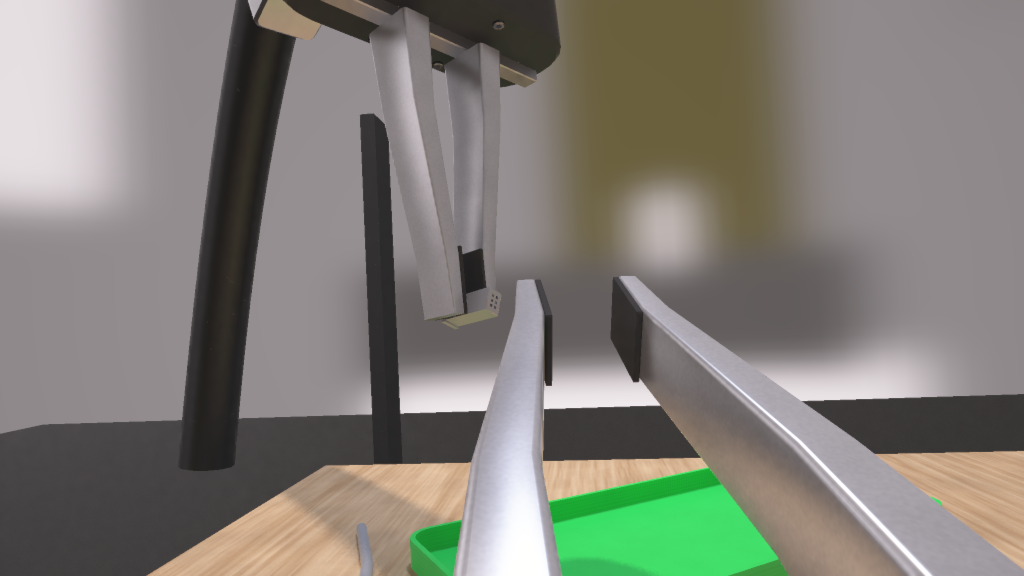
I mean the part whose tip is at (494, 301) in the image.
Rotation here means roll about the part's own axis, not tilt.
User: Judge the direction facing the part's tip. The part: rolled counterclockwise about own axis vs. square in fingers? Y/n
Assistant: No
